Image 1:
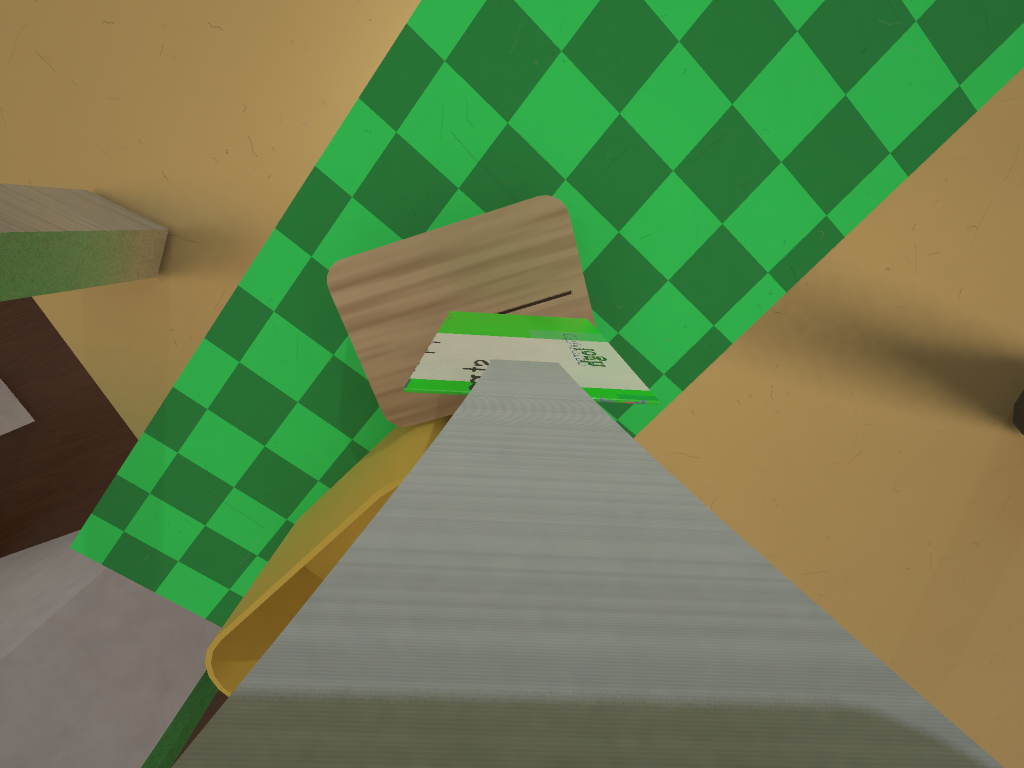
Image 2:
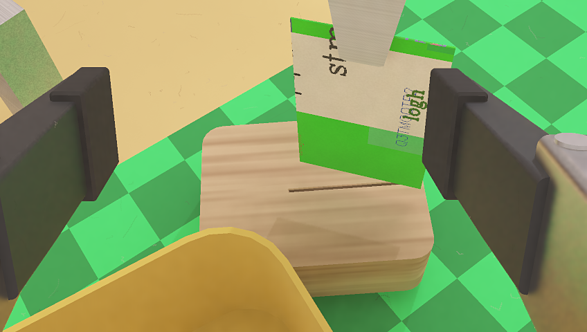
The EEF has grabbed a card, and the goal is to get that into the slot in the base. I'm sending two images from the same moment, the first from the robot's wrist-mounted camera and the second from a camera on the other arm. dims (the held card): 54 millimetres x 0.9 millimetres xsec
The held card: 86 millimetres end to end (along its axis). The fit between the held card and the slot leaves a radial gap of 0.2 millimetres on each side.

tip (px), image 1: (519, 315)
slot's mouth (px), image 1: (508, 311)
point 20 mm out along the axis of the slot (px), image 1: (508, 321)
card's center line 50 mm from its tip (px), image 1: (525, 350)
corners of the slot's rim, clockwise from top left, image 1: (448, 328), (568, 291), (569, 294), (449, 330)
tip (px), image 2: (359, 174)
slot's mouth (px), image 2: (348, 186)
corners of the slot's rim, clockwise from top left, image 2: (290, 189), (406, 181), (406, 183), (291, 191)
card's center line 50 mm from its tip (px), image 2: (365, 102)
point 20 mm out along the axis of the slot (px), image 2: (349, 162)
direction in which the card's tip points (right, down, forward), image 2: [0.05, 0.54, 0.84]
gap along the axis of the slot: 11.0 mm
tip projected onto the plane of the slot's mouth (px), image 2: (358, 187)
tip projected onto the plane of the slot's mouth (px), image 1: (518, 310)
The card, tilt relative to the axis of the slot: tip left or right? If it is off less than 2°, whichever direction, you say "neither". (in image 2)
neither
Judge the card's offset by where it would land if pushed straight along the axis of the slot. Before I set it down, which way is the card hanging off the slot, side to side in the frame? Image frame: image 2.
Right
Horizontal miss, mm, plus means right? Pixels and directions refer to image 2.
4.3 mm
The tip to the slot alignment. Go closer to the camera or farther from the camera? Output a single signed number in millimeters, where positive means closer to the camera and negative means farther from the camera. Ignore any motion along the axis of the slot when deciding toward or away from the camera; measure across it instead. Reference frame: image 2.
-0.2
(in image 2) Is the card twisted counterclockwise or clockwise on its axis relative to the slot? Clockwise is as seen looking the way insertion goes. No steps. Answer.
clockwise
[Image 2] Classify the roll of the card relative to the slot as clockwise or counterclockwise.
clockwise
